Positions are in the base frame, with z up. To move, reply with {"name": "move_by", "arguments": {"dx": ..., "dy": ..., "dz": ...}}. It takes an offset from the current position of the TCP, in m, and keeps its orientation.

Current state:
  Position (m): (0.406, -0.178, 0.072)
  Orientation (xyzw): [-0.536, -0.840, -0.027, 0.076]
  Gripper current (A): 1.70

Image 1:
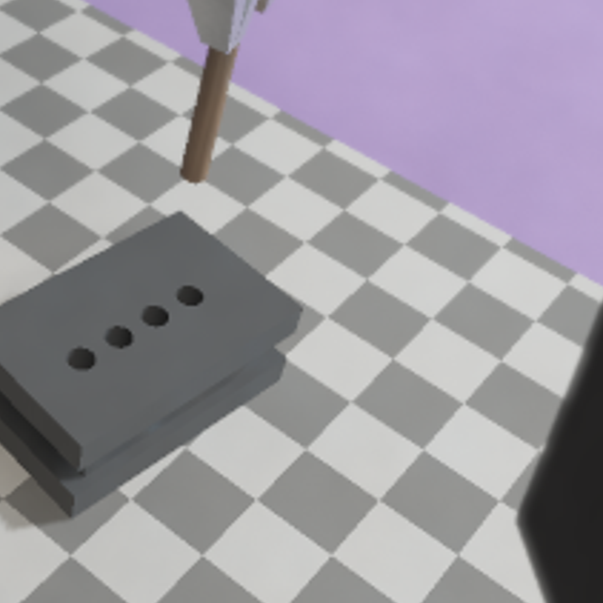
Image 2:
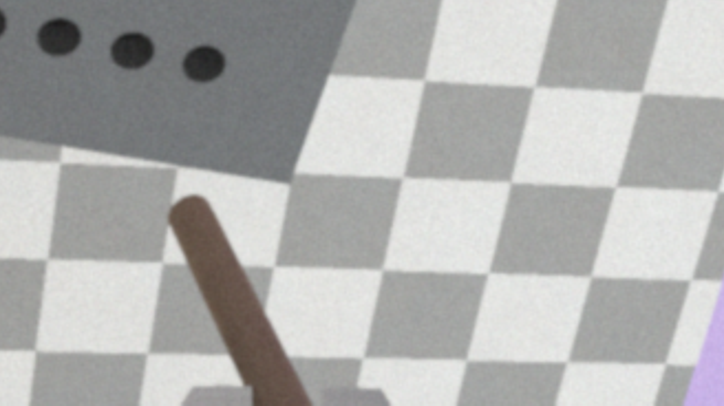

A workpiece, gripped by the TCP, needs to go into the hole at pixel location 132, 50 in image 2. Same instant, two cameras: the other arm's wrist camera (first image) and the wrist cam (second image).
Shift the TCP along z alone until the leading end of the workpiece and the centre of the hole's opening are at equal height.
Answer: {"name": "move_by", "arguments": {"dx": 0.000, "dy": 0.000, "dz": -0.027}}
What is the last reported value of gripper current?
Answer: 1.70 A
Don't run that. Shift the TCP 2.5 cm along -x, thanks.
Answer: {"name": "move_by", "arguments": {"dx": -0.025, "dy": 0.000, "dz": 0.000}}
